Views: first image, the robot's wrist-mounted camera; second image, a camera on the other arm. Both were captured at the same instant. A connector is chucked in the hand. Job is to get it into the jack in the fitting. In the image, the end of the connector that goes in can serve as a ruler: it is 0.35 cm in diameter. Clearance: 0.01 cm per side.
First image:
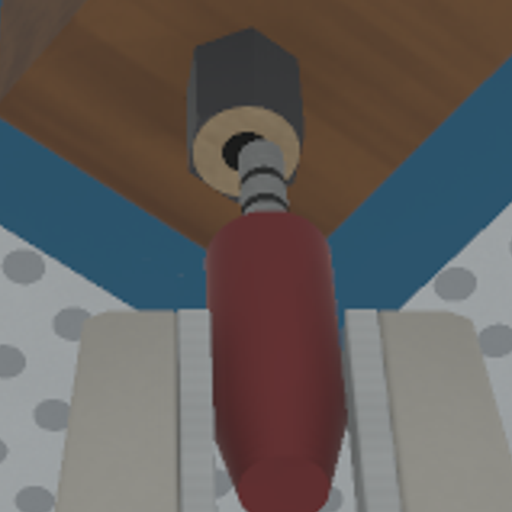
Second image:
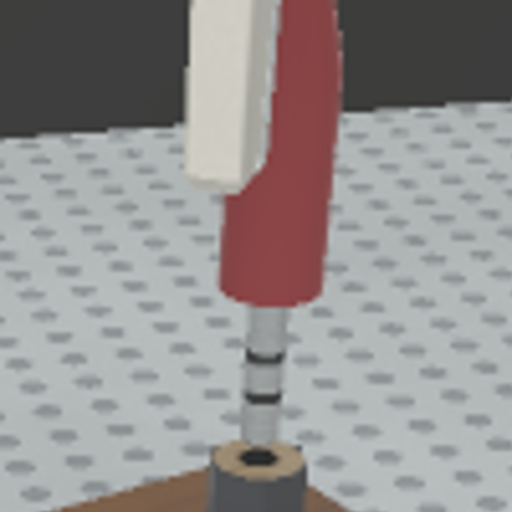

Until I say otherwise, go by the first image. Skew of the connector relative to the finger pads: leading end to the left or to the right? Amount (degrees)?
0°
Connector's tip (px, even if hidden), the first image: (260, 155)
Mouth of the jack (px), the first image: (246, 152)
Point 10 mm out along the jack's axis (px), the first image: (250, 226)
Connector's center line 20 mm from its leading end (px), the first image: (271, 312)
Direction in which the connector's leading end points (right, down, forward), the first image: [0.00, -0.63, 0.77]
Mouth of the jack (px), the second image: (258, 458)
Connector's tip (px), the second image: (258, 442)
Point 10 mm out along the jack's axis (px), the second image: (266, 349)
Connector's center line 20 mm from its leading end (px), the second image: (275, 216)
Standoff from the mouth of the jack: 1 mm
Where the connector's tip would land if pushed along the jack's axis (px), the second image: (257, 453)
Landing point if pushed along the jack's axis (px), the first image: (260, 148)
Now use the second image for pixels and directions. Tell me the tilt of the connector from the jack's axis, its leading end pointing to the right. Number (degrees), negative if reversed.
0
